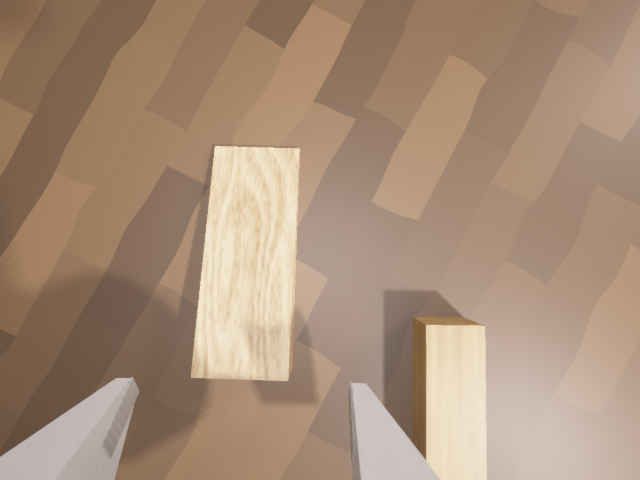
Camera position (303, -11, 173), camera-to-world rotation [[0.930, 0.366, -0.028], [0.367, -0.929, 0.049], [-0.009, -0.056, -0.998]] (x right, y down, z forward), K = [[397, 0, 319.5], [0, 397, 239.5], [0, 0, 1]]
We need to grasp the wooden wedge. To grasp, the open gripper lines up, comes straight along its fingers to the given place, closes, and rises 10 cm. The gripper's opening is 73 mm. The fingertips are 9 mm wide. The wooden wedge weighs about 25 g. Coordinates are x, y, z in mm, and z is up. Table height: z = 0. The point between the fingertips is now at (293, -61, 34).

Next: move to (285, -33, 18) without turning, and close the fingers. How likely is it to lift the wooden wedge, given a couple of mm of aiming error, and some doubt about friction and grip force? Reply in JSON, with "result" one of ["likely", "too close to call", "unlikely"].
{"result": "too close to call"}

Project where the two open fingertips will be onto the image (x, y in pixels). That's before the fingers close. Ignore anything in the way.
(165, 294) and (353, 297)

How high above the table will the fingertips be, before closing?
18 mm

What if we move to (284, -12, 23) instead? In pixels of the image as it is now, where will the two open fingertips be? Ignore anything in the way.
(182, 243) and (374, 246)
